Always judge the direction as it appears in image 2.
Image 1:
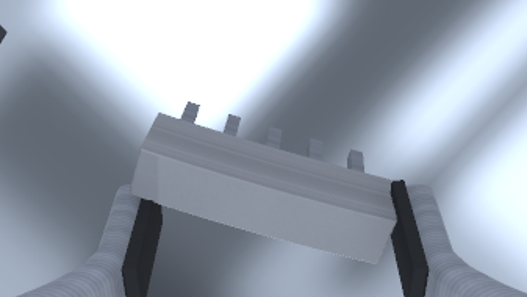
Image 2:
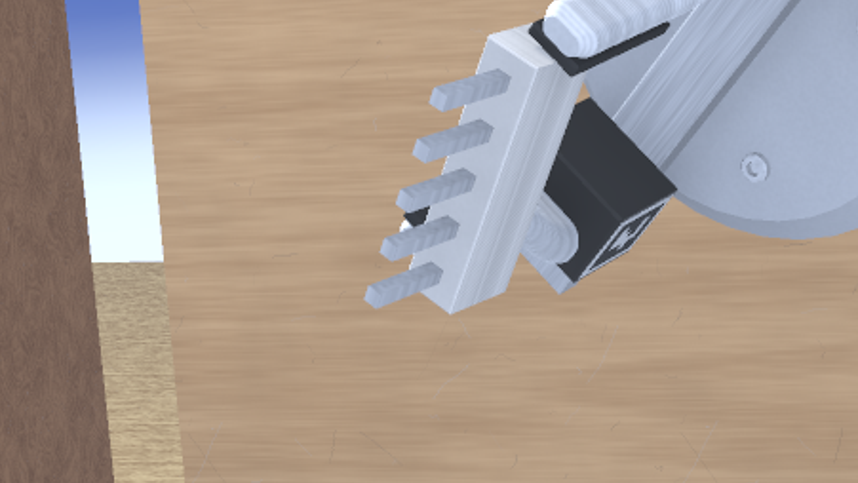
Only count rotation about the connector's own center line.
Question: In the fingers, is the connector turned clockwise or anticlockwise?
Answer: anticlockwise
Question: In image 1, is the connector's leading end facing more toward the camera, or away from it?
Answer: away
